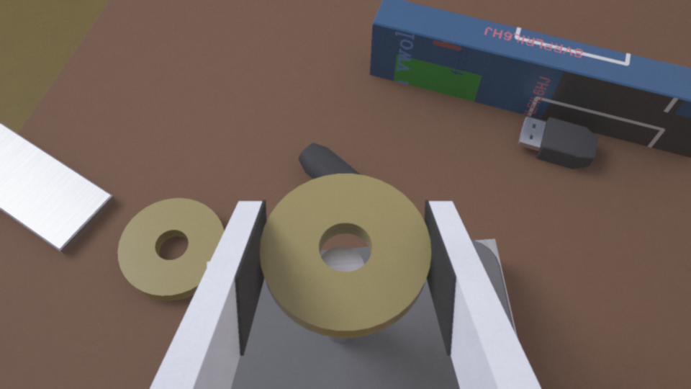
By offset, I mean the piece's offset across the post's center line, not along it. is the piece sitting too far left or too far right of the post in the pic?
too far right

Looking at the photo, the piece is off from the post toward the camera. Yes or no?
No
